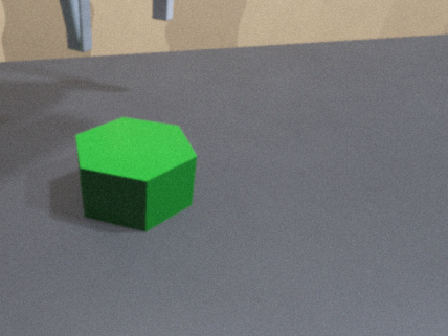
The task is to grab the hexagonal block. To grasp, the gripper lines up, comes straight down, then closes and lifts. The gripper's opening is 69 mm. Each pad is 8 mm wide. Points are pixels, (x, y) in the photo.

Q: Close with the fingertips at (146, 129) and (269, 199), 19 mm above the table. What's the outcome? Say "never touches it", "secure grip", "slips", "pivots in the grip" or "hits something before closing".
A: hits something before closing
